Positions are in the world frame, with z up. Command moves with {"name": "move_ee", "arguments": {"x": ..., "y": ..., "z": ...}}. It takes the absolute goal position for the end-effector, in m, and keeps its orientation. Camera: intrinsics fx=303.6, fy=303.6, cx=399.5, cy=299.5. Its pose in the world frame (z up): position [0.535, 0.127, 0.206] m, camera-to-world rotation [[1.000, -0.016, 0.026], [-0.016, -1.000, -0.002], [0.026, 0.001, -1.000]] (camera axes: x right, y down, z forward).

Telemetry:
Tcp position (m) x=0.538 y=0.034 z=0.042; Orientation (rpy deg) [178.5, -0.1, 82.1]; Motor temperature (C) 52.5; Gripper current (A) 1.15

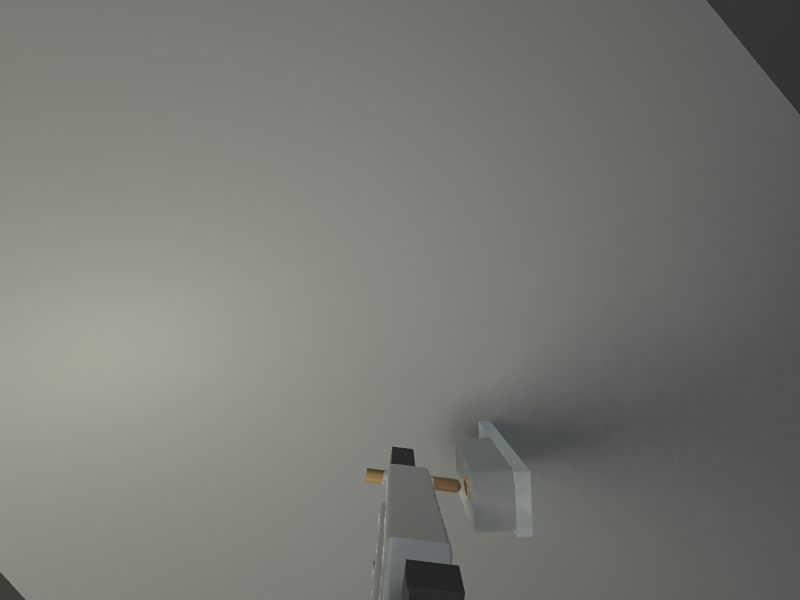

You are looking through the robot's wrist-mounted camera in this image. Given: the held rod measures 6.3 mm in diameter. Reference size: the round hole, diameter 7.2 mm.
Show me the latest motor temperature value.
52.5 C
